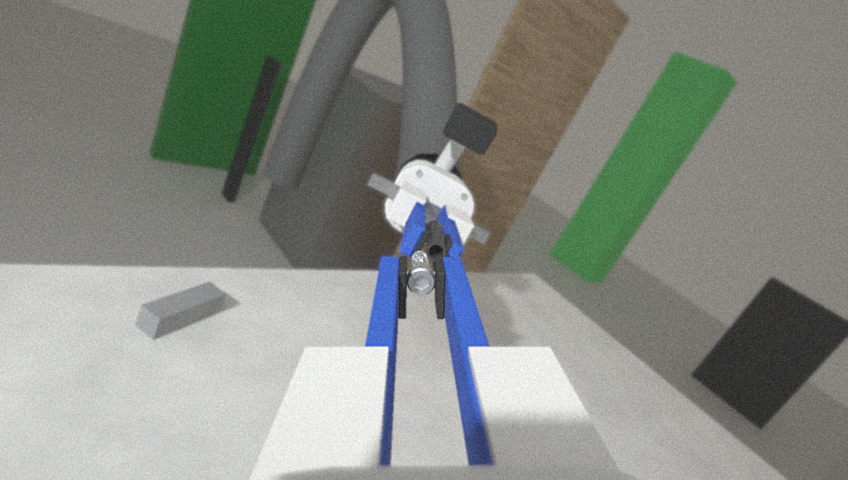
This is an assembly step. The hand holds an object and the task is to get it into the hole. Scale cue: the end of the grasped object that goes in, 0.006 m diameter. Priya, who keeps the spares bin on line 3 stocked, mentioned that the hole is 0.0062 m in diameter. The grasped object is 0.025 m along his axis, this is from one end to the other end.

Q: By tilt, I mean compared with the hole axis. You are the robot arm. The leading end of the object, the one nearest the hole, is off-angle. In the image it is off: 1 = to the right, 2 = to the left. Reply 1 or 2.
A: 2
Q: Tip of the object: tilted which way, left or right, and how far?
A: 2° to the left
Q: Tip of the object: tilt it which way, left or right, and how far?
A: 2° to the right
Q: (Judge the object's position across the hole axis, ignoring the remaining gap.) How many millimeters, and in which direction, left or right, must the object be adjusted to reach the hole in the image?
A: 7 mm, right
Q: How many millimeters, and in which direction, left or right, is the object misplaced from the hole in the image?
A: 7 mm, left
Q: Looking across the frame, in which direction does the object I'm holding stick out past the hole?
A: To the left.
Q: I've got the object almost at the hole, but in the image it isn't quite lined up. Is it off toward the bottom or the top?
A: top
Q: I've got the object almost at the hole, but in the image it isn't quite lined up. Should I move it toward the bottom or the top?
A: bottom
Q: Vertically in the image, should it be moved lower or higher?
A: Lower
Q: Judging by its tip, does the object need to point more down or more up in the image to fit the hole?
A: down
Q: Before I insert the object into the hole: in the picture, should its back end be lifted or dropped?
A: Lifted
